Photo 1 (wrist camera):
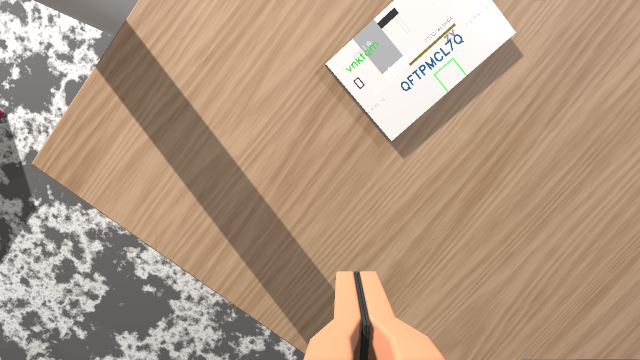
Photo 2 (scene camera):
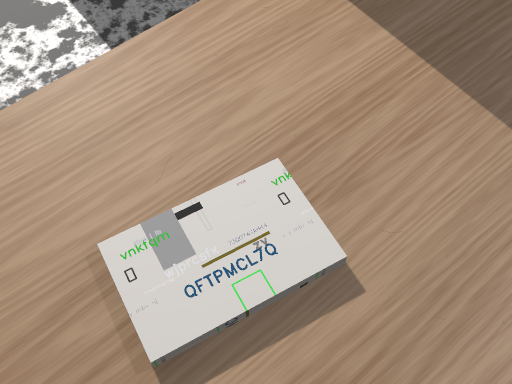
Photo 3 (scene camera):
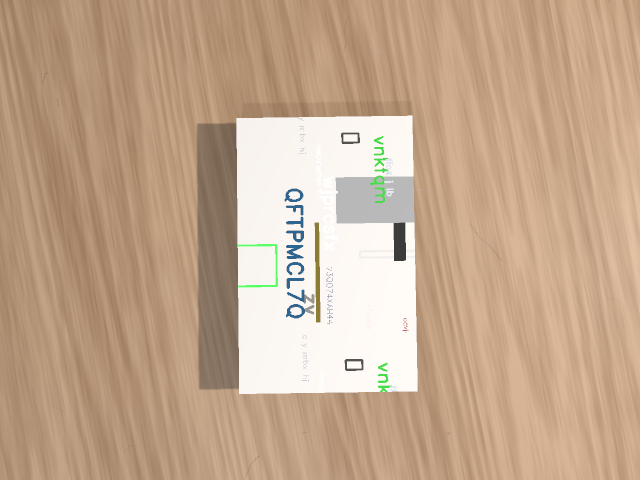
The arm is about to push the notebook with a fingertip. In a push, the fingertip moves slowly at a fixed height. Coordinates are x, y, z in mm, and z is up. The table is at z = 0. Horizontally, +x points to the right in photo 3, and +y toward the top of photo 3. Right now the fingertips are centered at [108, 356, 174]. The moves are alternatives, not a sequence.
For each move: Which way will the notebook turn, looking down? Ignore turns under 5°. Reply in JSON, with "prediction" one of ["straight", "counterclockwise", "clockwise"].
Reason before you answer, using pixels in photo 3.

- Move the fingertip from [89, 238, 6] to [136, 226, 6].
Center of mass: [326, 253]
Path: [186, 220] to [284, 245]
Looking along the push, its line passes 1 mm right of the center of mass.
That leaves almost no lever to turn it.
Answer: {"prediction": "straight"}

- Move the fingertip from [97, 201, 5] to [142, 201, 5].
Center of mass: [326, 253]
Path: [205, 297] to [297, 295]
Looking along the push, its line passes 20 mm right of the center of mass.
Pushing on the right turns it counterclockwise.
Answer: {"prediction": "counterclockwise"}

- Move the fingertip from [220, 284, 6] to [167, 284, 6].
Center of mass: [326, 253]
Path: [456, 125] to [348, 126]
Looking along the push, its line passes 62 mm right of the center of mass.
Pushing on the right turns it counterclockwise.
Answer: {"prediction": "counterclockwise"}

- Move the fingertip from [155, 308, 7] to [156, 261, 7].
Center of mass: [326, 253]
Path: [323, 76] to [325, 172]
The line of the push goes through the center of mass.
That leaves almost no lever to turn it.
Answer: {"prediction": "straight"}

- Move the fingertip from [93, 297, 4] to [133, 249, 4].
Center of mass: [326, 253]
Path: [197, 100] to [278, 198]
Looking along the push, its line passes 1 mm right of the center of mass.
The fingertip meets that side 51° from head-on, so it slides along it, and the force ends up left of the center of mass.
That turns it clockwise.
Answer: {"prediction": "clockwise"}
